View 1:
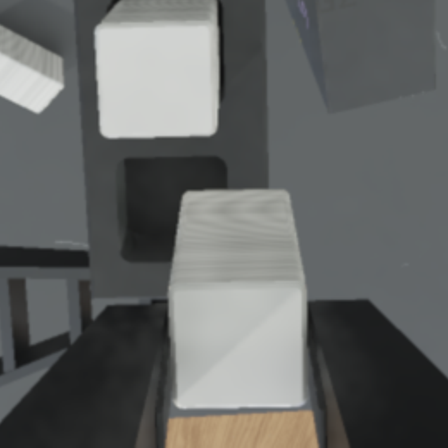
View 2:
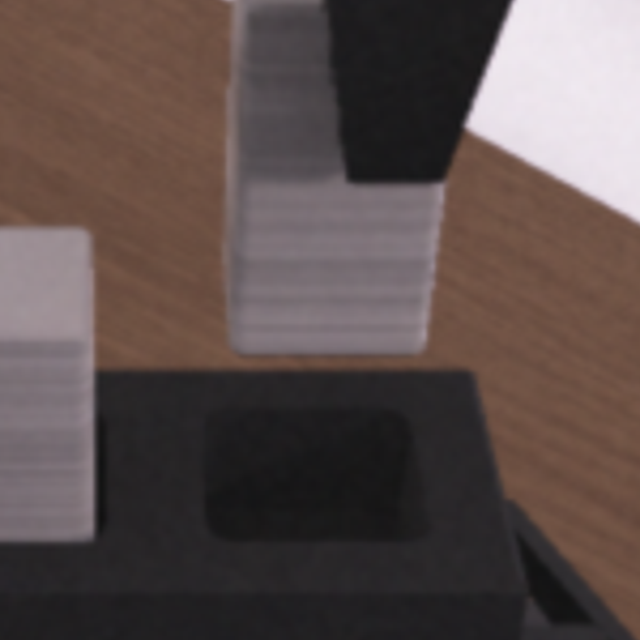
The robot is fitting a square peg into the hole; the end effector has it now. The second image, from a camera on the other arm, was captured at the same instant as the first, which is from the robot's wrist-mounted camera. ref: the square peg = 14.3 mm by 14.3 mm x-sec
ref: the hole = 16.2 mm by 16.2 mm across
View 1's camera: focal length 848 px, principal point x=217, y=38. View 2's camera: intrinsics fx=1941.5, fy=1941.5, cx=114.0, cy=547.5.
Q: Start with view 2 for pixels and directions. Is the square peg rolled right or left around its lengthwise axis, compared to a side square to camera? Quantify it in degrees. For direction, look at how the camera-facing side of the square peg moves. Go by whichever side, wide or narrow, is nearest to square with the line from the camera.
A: 7° right
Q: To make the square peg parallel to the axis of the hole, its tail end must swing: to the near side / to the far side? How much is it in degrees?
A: 0°
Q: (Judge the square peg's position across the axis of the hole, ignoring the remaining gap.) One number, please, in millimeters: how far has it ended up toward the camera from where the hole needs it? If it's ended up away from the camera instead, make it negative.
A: -9.3 mm
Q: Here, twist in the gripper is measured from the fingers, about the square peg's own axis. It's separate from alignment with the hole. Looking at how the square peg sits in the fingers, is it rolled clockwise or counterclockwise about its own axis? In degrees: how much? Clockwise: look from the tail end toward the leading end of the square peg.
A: 0°
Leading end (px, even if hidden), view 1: x=236, y=238
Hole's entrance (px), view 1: x=172, y=210
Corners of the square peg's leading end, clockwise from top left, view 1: x=186, y=193, x=284, y=191, x=286, y=282, x=190, y=284
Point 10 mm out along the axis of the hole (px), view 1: x=167, y=238
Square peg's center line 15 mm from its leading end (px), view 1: x=237, y=291
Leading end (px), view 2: x=319, y=306
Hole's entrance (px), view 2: x=311, y=472
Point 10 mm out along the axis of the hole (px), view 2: x=320, y=361
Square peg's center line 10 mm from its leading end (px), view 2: x=329, y=189
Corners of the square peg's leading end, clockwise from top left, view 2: x=229, y=260, x=397, y=259, x=417, y=356, x=237, y=356
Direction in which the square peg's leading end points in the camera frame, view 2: [0.00, 0.76, 0.65]
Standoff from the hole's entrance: 8.7 mm
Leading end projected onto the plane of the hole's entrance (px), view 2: x=312, y=399
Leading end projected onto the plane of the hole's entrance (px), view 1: x=236, y=213
